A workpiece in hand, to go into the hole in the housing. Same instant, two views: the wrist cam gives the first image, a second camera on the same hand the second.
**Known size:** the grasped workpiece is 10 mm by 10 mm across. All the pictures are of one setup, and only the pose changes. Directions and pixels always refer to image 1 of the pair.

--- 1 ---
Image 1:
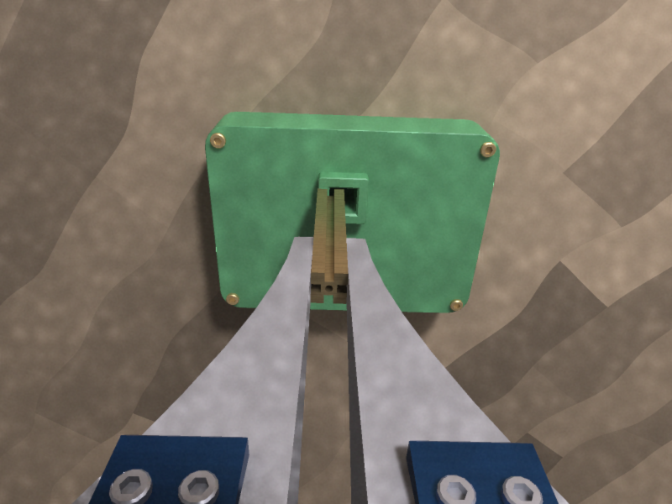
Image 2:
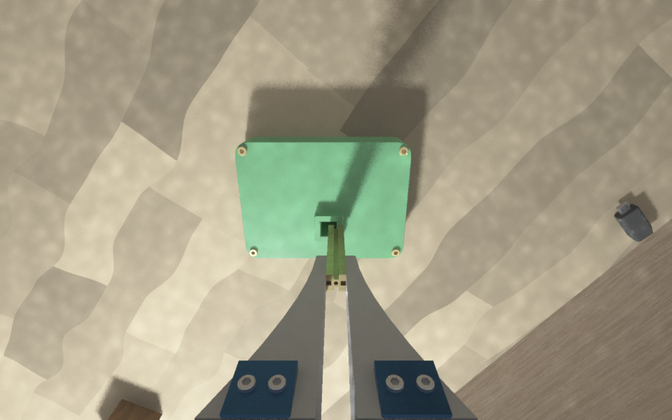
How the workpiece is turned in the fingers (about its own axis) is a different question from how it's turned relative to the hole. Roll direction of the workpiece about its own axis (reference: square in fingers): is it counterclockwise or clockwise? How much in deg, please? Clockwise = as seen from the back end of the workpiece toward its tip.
0°
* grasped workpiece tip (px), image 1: (330, 201)
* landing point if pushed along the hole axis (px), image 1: (330, 199)

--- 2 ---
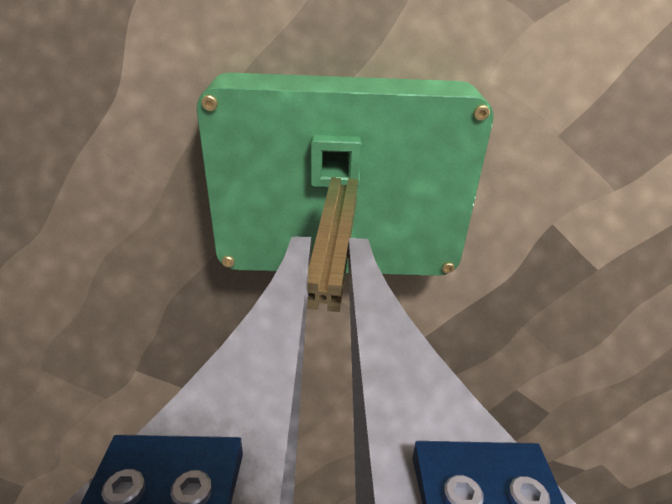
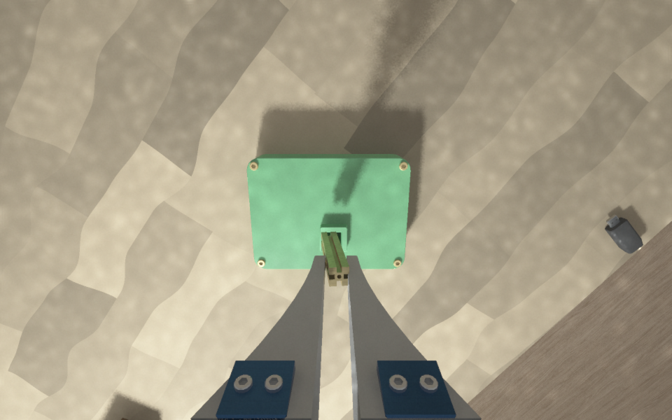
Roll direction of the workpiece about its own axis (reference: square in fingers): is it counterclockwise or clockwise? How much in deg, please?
0°
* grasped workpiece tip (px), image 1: (344, 189)
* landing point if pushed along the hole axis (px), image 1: (343, 177)
